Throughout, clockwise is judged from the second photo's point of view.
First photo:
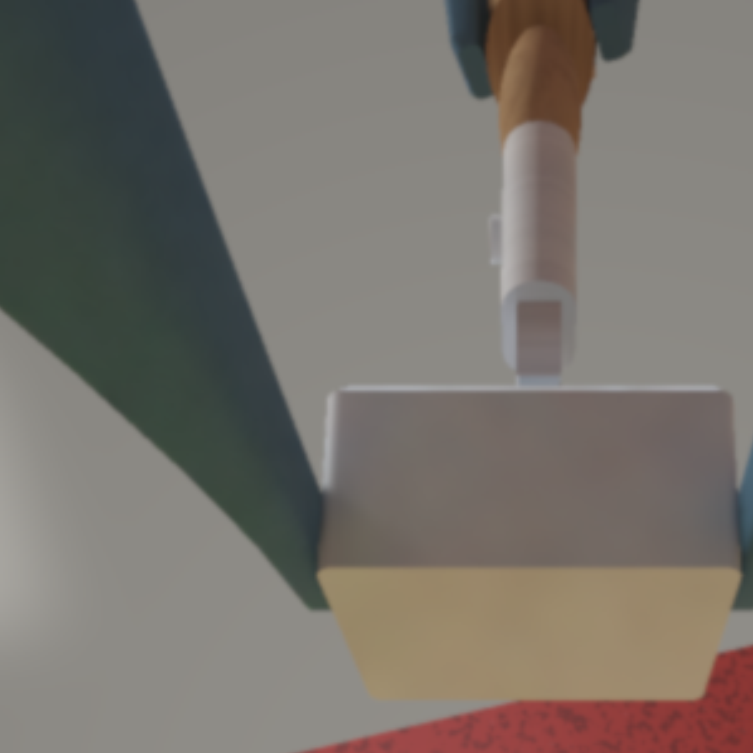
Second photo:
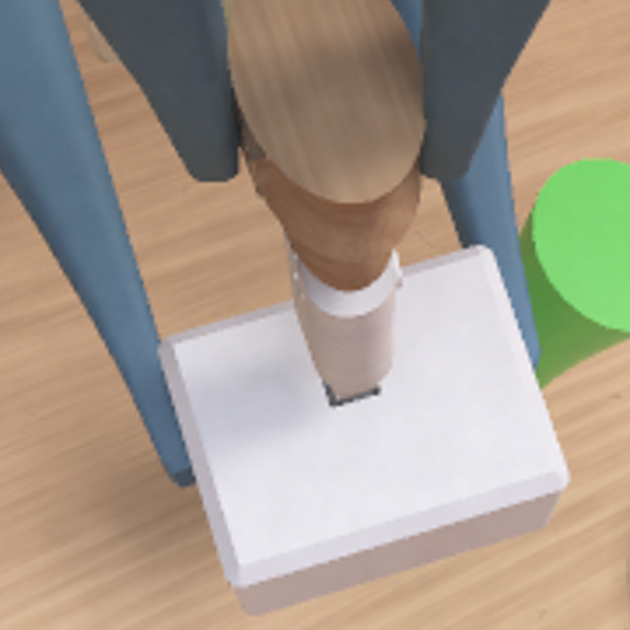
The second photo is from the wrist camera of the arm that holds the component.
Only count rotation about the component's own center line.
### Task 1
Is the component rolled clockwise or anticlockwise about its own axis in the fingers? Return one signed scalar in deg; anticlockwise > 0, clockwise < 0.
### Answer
18
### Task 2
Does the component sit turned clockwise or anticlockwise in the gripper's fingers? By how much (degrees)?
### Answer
Anticlockwise, 18°
